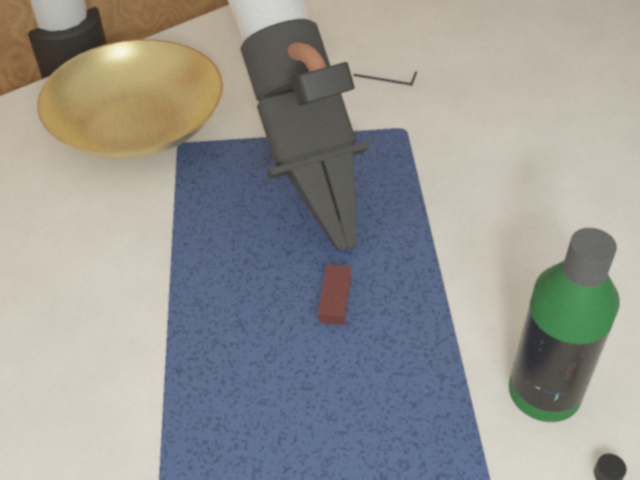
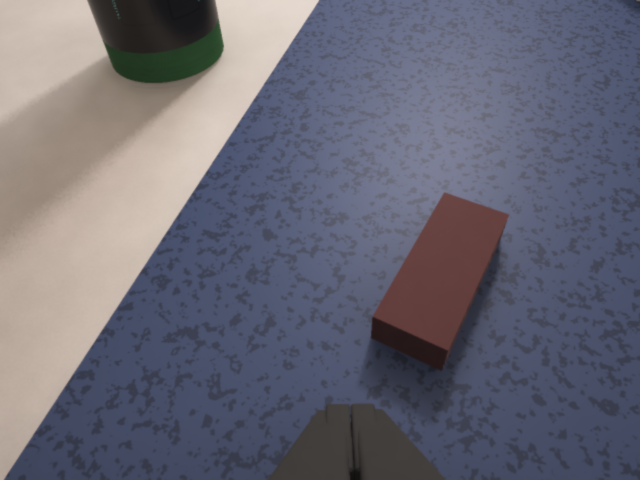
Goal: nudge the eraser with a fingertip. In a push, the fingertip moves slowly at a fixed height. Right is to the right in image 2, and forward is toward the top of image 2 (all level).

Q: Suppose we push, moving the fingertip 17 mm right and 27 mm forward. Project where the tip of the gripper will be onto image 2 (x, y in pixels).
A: (406, 325)

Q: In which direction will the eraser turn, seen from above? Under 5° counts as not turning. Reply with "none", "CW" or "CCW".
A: none
